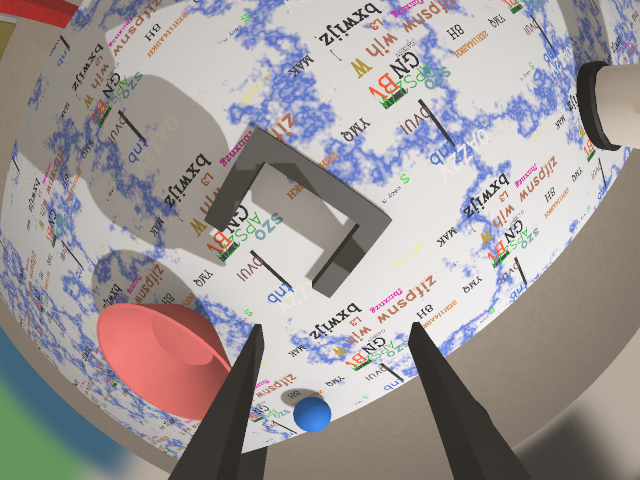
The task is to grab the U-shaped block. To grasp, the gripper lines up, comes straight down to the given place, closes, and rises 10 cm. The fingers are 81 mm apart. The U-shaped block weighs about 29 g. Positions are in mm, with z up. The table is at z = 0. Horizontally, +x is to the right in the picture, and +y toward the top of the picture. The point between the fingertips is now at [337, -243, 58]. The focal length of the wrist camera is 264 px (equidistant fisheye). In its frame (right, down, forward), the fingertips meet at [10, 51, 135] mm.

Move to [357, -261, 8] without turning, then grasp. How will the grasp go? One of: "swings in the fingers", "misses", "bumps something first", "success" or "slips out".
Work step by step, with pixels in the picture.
Open fingertips: [304, 310] and [411, 308]
Their height above the table: 8 mm
Way in: clear.
Between the pads: nothing. They close 4 mm to the side of it.
Answer: misses

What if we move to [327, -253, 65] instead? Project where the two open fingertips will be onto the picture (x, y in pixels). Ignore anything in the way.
[245, 356] and [392, 356]

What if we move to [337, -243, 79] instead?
[255, 361] and [421, 358]
